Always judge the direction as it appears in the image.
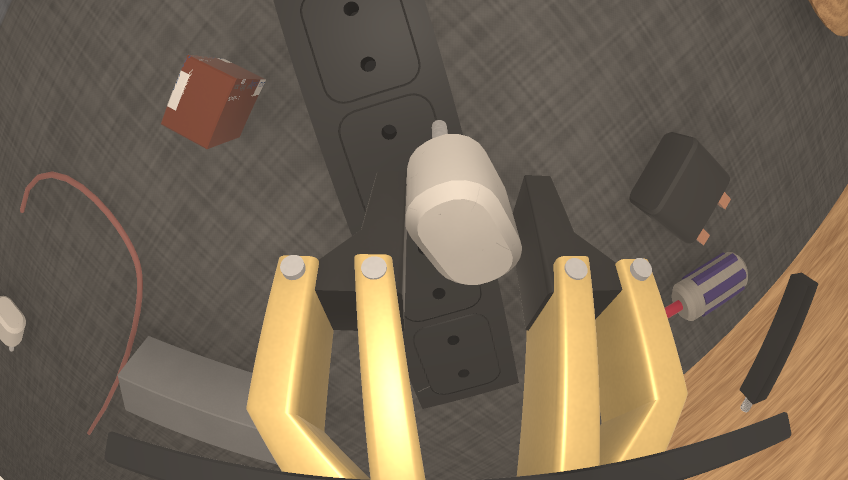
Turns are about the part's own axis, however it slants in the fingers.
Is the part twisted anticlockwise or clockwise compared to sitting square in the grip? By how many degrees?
31 deg anticlockwise
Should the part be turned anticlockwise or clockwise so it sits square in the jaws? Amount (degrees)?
31 deg clockwise
